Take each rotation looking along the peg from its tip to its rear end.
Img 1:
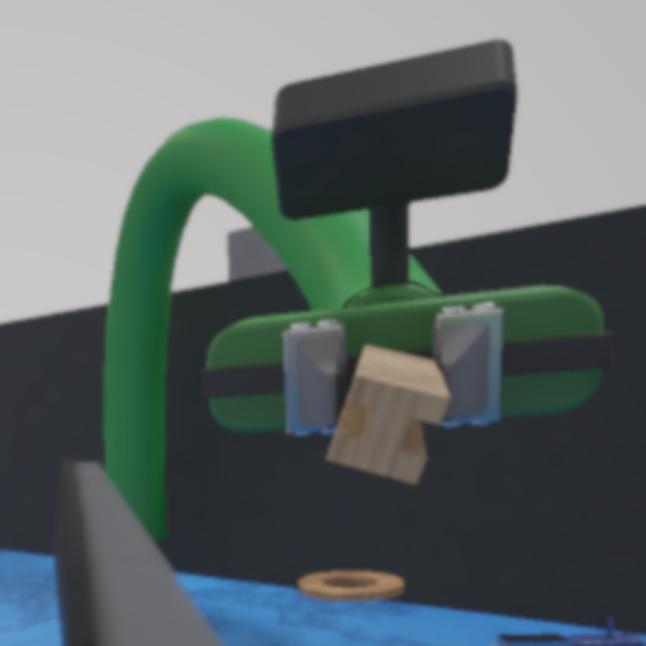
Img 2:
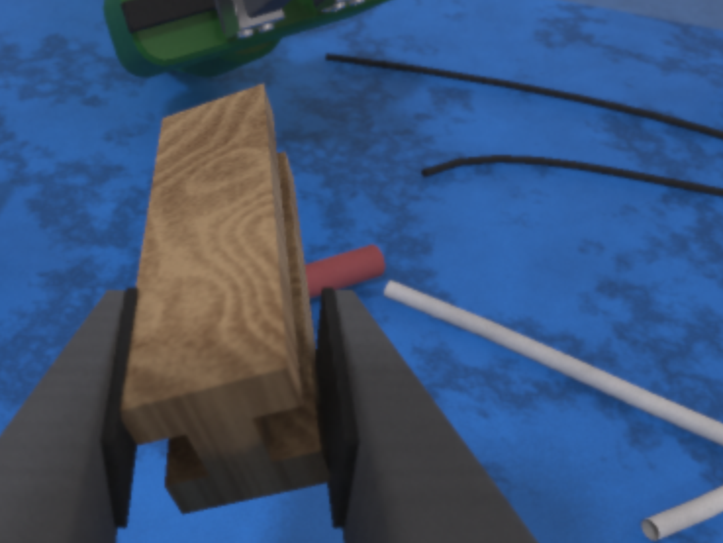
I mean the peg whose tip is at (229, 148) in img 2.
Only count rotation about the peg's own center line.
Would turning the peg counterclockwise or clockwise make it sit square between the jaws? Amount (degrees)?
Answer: Counterclockwise, 19 deg
